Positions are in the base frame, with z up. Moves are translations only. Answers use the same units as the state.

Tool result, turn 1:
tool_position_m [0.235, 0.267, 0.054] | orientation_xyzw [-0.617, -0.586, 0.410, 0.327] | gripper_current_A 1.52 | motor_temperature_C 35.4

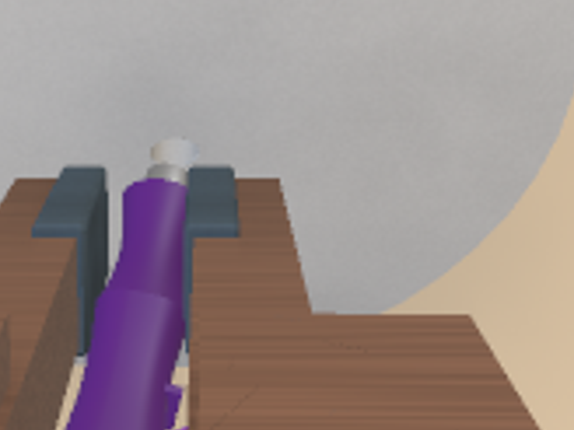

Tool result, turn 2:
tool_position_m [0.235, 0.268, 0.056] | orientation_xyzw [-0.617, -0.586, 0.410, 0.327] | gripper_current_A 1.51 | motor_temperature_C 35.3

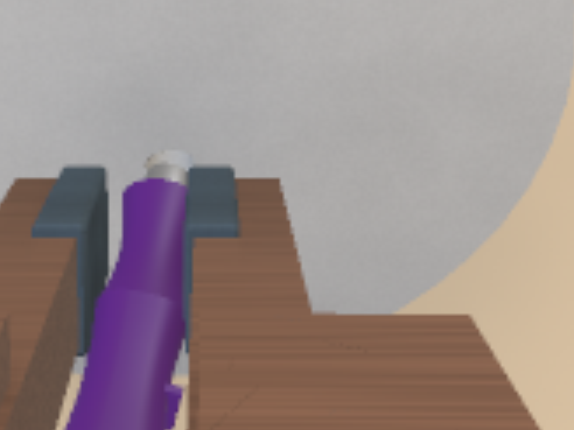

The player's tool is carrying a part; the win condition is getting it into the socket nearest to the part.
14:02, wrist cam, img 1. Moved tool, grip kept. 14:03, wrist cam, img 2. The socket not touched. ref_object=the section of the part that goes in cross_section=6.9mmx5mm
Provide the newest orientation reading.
[-0.617, -0.586, 0.410, 0.327]

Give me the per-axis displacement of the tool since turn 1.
[0.000, 0.001, 0.002]
